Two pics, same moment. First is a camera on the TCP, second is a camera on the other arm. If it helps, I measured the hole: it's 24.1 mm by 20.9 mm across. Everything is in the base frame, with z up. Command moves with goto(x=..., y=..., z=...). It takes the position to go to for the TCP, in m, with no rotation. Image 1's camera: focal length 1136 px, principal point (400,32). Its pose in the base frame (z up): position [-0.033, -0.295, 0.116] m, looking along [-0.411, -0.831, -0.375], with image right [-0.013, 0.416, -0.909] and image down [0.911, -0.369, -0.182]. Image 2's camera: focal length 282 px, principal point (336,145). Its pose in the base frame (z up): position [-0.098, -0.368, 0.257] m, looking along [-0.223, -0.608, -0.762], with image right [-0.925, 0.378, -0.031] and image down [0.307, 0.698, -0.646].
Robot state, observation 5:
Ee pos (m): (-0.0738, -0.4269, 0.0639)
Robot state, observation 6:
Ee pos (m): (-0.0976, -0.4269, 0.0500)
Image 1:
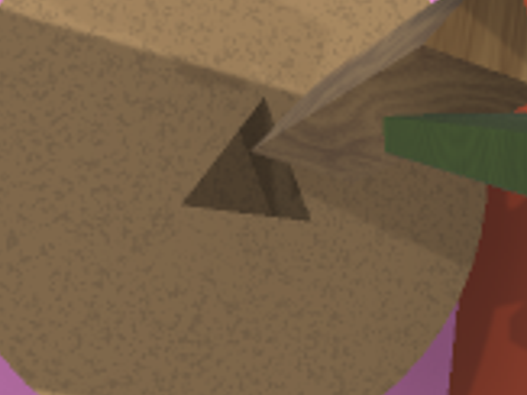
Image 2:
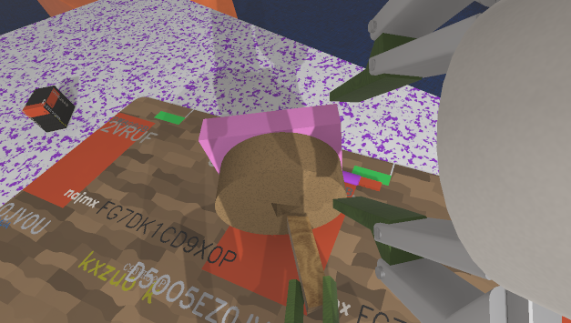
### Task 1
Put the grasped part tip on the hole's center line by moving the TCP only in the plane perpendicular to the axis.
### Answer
goto(x=-0.0905, y=-0.4287, z=0.0571)
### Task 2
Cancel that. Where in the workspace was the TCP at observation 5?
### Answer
(-0.0738, -0.4269, 0.0639)
